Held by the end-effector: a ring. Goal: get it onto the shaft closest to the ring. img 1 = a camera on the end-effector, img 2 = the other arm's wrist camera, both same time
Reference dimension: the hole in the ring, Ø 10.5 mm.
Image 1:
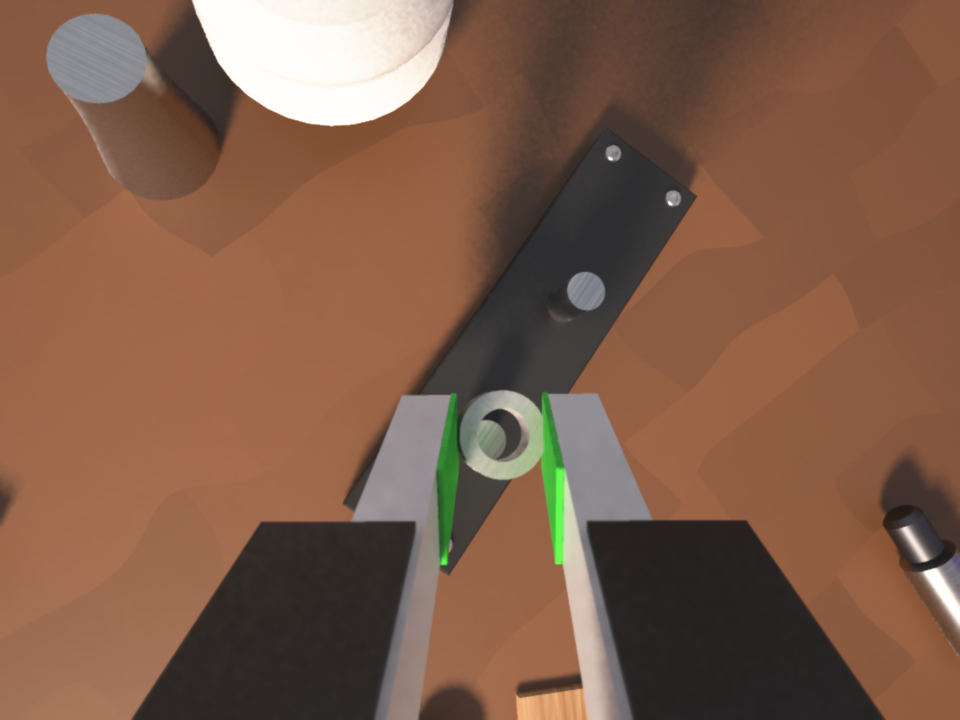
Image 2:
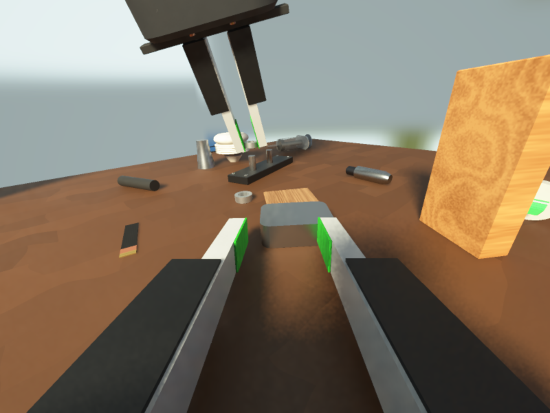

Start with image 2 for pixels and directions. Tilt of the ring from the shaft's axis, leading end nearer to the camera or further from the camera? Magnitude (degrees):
1° further

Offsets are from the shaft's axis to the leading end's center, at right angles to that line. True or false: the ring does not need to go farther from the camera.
True

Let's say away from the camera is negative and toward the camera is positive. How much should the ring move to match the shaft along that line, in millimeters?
+2 mm

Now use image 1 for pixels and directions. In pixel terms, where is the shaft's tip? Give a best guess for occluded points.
[486, 440]

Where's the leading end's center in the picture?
[496, 433]

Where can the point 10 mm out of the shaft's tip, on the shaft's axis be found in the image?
[494, 441]

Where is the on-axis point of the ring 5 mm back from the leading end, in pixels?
[501, 434]

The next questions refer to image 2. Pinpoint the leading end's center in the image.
[251, 147]

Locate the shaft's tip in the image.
[251, 155]

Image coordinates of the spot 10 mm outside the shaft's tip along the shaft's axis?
[251, 147]

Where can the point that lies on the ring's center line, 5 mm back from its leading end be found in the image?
[250, 143]

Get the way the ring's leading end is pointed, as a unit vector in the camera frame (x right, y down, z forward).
[0.03, 0.90, 0.44]

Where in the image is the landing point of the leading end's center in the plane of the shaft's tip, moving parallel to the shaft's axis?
[252, 155]

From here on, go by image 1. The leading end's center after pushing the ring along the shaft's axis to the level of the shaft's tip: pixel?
[487, 432]
